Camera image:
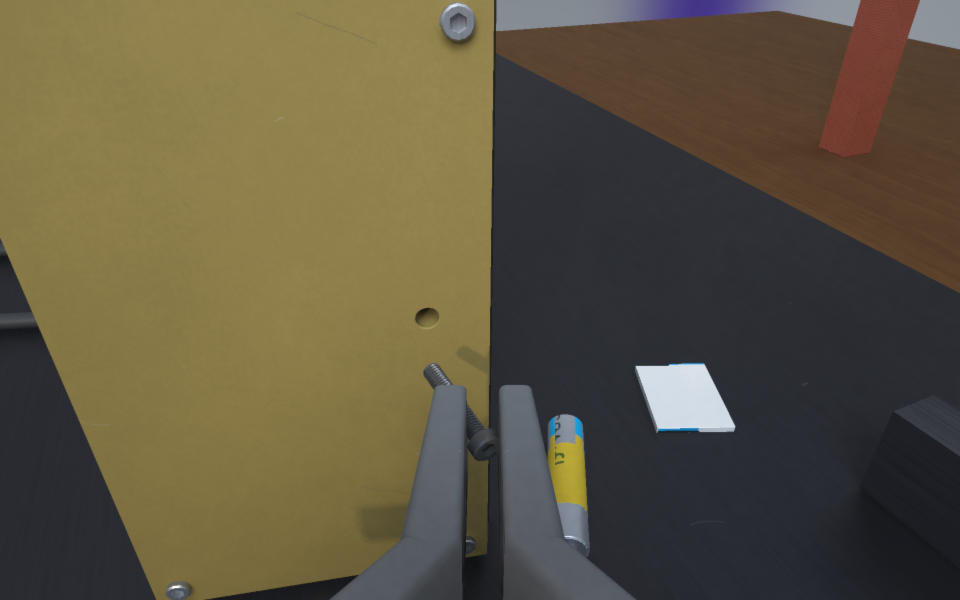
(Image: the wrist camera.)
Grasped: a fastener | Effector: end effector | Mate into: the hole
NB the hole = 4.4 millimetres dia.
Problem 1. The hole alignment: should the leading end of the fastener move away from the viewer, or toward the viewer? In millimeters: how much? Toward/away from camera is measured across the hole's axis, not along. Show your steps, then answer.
Tip at (430, 369), hole at (427, 318)
Gap along the axis ≈ 17.6 mm
Pushed straight in, it lands at (418, 311)
Its miss has a component of 8.8 px toward the viewer
Scale that way ≈ 4.51 px/mm
Offset = 8.8 / 4.51 = 2.0 mm
=> 2.0 mm away
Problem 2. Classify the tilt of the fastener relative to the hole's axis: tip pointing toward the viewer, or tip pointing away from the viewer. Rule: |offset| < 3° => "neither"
toward
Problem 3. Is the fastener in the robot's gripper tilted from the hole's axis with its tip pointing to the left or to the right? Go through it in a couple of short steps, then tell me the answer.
Tip at (430, 369)
10 mm back along its center line: (459, 409)
If it were straight, that would be at (439, 410)
The difference has a component of 20.2 px to the right
At about 6.66 px/mm, that's 20.2 / 6.66 = 3.0 mm
Its rear end leans asin(3.0 / 10) = 17° that way, so its tip points to the left
=> left
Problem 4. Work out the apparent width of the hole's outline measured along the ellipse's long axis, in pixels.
24
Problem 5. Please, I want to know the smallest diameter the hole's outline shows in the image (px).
19
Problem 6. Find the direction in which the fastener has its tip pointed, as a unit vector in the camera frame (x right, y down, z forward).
[-0.49, -0.54, 0.68]
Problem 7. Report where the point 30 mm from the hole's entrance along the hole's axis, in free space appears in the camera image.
(451, 428)
